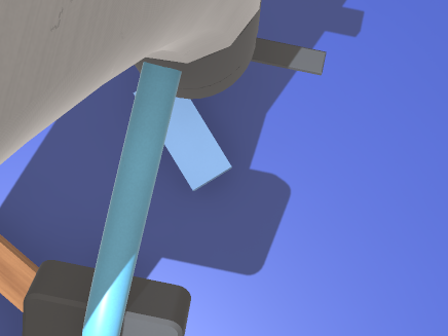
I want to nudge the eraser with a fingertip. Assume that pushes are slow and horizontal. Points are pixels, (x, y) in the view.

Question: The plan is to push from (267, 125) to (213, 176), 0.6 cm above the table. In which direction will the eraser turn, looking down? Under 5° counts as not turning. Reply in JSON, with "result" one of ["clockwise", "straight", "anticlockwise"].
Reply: {"result": "clockwise"}
